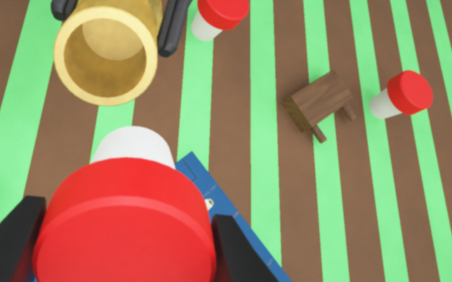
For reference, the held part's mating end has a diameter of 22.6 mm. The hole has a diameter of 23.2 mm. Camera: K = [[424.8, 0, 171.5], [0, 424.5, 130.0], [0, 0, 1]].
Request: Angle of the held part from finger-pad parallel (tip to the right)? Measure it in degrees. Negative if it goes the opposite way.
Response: 0
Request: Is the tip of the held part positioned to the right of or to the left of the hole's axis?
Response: Right
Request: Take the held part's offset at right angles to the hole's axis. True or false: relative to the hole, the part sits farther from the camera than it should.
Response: True
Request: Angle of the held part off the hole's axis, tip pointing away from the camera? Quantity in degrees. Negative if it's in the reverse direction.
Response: -2
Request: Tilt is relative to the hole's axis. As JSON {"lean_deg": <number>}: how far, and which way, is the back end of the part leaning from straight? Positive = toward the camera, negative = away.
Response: {"lean_deg": -2}
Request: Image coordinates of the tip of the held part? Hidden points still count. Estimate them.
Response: (133, 159)
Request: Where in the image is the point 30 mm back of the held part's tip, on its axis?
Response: (127, 247)
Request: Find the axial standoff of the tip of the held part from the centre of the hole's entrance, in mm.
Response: 25.6 mm
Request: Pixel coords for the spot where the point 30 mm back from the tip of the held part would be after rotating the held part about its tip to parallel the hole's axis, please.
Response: (127, 243)
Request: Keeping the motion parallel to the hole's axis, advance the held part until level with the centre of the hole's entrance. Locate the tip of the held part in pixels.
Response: (137, 114)
